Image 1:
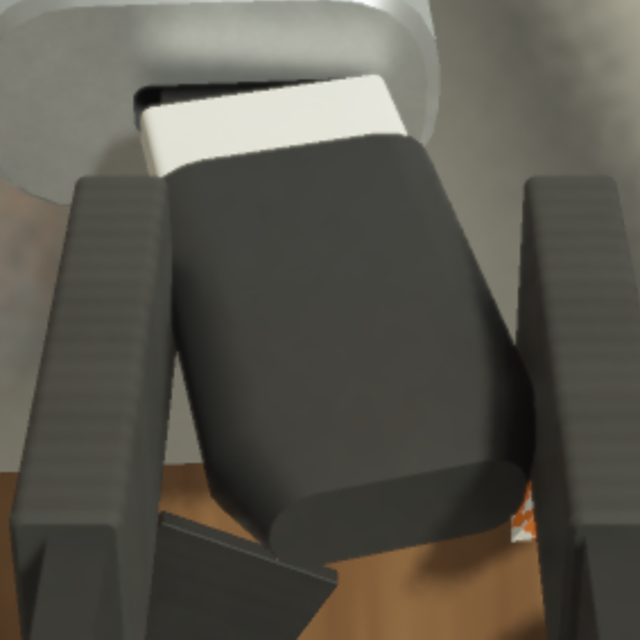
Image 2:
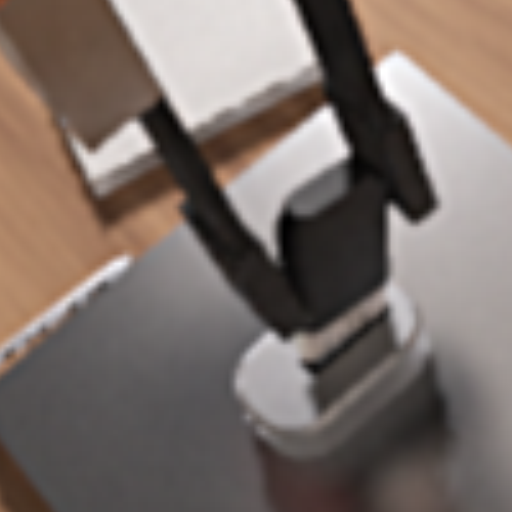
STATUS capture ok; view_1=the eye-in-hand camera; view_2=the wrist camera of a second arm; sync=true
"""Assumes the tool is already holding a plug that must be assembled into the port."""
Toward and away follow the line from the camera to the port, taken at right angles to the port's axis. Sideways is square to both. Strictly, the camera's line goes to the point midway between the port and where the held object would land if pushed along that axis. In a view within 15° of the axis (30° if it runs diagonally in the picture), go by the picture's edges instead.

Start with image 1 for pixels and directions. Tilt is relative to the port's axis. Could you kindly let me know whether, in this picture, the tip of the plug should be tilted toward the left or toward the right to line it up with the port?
The tip should be tilted toward the right.

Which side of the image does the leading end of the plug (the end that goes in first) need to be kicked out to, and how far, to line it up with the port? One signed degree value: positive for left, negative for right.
-10.2°

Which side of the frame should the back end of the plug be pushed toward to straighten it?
Left

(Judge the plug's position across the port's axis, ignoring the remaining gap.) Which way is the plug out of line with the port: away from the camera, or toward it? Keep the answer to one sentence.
It is out of line toward the camera.

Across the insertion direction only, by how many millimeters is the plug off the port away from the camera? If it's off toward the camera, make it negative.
-0.9 mm

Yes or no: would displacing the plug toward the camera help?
No
